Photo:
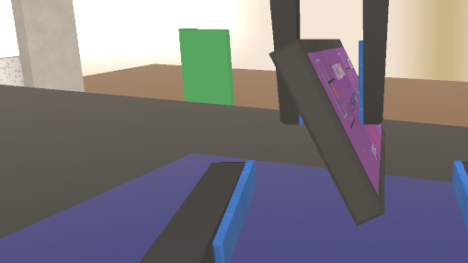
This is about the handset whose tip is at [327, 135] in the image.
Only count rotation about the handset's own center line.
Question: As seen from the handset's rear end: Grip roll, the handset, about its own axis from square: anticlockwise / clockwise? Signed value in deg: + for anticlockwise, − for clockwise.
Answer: -26

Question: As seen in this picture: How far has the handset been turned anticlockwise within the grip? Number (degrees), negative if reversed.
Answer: 26

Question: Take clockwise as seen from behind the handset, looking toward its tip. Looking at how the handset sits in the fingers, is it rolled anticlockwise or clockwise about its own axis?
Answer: Clockwise
